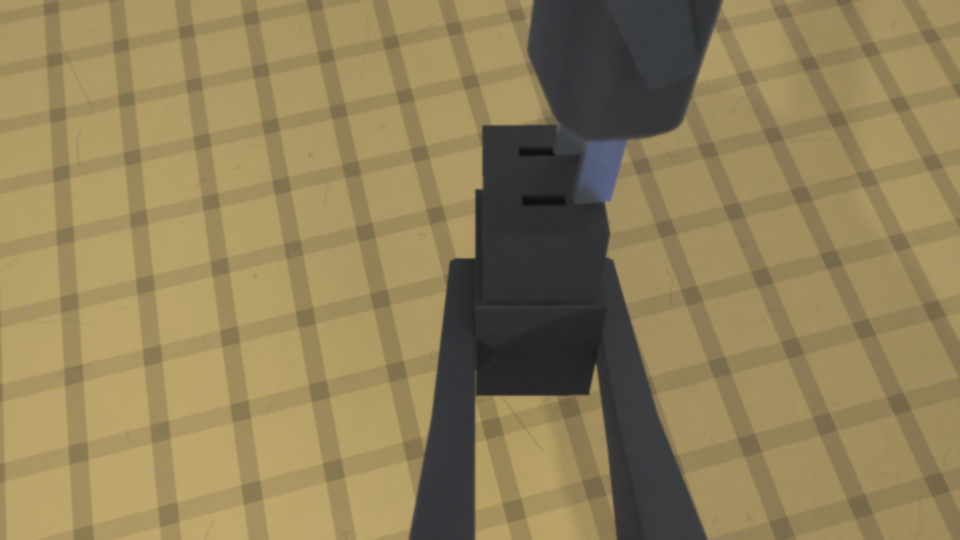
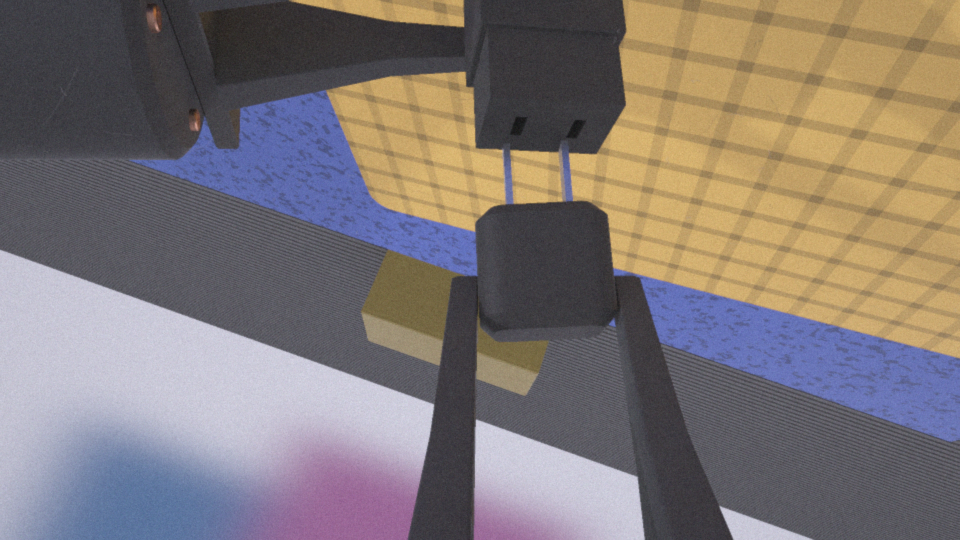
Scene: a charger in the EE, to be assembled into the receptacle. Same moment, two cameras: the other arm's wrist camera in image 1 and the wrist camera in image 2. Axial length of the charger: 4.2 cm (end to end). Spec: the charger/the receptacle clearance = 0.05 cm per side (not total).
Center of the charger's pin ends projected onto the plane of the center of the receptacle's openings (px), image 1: (580, 180)
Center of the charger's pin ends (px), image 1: (580, 176)
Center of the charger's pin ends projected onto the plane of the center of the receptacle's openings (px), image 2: (534, 143)

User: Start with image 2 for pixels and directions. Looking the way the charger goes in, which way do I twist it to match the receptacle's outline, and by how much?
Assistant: Clockwise, 10°
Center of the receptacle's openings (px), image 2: (547, 127)

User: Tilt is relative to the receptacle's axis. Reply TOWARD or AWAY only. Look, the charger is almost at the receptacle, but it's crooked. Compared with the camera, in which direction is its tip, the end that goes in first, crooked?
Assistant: TOWARD
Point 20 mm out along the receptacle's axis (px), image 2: (553, 212)

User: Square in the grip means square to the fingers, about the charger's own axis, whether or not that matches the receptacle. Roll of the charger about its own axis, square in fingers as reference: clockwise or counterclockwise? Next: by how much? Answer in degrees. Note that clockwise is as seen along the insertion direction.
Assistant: 0°
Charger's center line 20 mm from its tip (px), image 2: (540, 231)
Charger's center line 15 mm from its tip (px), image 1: (597, 101)

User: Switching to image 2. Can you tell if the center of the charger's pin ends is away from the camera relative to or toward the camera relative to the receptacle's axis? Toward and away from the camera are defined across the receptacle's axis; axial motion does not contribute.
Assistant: Away

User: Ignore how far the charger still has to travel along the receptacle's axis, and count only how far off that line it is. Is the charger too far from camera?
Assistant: Yes
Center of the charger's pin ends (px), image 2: (534, 146)
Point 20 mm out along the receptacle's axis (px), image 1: (549, 75)

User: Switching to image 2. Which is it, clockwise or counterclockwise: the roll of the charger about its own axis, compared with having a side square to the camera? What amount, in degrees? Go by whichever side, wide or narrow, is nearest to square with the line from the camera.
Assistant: Clockwise, 5°
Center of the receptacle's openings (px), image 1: (541, 175)

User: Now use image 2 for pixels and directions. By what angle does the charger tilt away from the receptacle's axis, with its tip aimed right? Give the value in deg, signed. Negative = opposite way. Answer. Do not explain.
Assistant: 0
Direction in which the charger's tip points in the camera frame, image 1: [-0.07, 0.68, 0.73]

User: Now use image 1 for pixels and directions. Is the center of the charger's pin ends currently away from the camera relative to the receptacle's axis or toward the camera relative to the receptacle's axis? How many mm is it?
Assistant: Toward, 0.4 mm

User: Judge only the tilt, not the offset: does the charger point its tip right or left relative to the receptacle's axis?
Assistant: Left
